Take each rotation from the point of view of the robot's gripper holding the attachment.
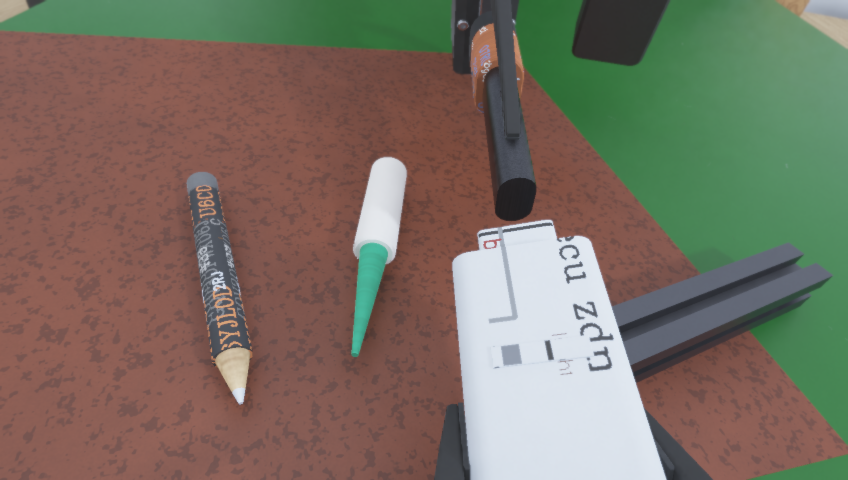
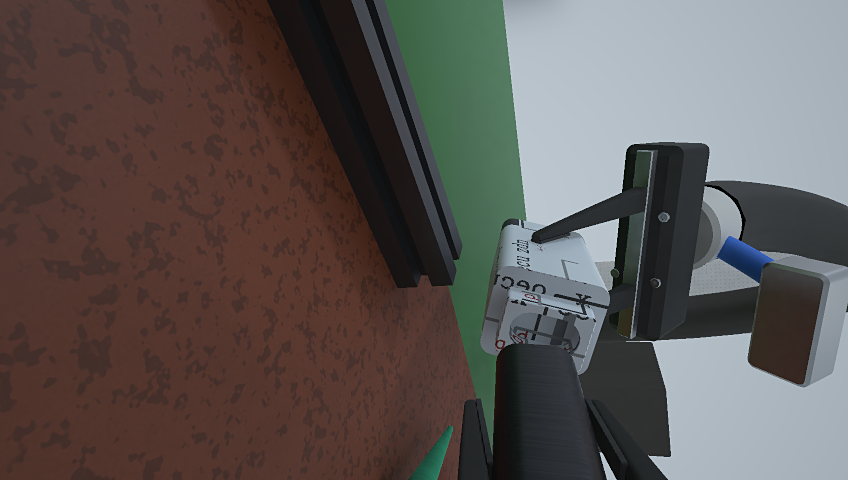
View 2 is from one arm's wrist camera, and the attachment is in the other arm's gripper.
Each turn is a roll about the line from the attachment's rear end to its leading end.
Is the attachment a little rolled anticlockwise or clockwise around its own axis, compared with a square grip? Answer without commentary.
Anticlockwise
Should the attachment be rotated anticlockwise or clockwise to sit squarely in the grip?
Clockwise
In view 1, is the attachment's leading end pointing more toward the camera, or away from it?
Away
